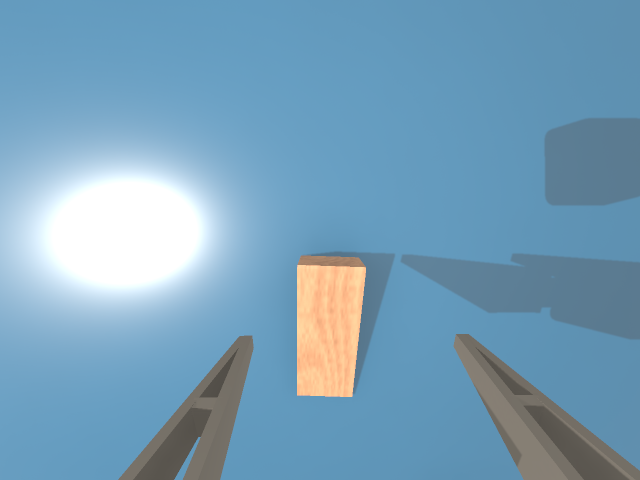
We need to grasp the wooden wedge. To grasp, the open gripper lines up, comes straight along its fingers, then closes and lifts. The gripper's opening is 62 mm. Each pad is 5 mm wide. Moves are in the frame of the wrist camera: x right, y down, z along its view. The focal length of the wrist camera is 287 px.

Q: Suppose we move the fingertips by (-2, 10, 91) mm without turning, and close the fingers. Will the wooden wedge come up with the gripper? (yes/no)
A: yes

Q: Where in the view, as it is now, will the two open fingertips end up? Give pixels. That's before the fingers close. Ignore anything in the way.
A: (284, 306) and (383, 305)
